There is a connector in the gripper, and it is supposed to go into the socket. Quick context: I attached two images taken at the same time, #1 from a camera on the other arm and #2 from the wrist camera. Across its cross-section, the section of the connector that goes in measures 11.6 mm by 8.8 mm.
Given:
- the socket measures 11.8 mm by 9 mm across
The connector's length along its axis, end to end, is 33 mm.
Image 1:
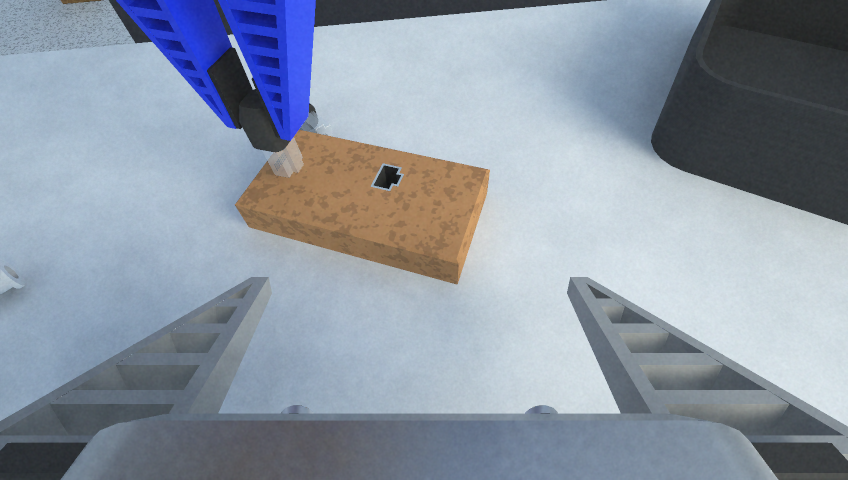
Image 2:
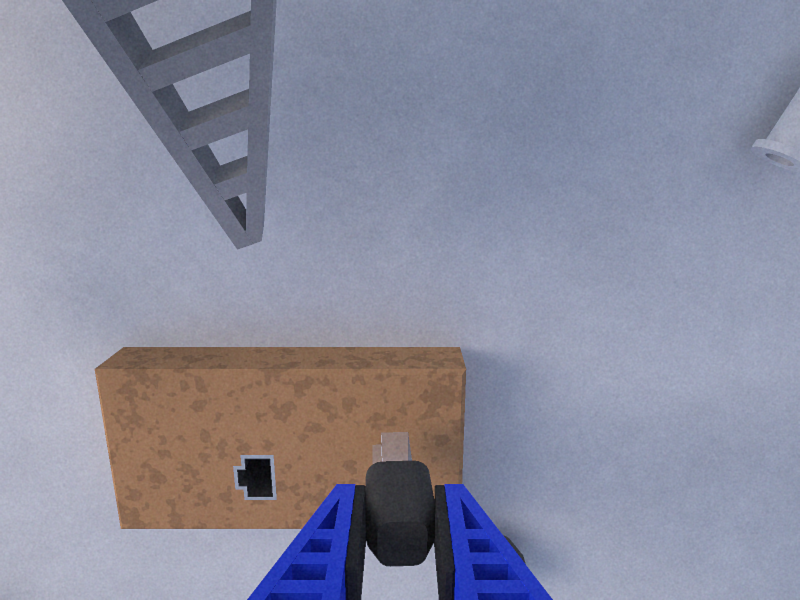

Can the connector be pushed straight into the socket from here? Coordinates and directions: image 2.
Not yet. Tilt the connector's back end 3° left, pivoting on its tip. Move the connector 32 mm left and 20 mm away from the camera. Then guide it straight in.

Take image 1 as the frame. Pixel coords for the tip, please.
(289, 166)

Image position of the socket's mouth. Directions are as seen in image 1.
(386, 176)

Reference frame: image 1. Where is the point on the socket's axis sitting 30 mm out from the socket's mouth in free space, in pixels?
(377, 119)

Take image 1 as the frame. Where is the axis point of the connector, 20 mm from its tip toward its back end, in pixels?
(270, 127)

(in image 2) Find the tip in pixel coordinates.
(394, 452)

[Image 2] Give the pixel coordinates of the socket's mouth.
(258, 477)

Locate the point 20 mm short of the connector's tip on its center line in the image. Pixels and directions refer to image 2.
(398, 503)

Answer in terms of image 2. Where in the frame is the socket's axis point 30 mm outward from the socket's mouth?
(225, 559)

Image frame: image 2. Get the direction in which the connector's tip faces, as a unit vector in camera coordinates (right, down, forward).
[-0.05, -0.28, 0.96]

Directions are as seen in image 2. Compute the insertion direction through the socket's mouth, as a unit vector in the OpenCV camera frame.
[0.00, -0.28, 0.96]

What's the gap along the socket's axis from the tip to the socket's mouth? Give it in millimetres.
8 mm

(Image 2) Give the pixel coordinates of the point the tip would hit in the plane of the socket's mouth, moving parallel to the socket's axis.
(394, 436)

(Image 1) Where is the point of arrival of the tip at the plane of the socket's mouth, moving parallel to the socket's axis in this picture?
(294, 179)

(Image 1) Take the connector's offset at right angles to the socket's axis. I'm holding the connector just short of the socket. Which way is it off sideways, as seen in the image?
Left.

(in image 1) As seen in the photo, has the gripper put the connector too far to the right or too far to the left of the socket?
It has put it too far to the left.

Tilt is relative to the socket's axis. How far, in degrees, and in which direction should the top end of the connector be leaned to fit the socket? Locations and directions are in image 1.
3° to the right

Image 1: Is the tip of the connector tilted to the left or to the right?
The tip is tilted to the right.
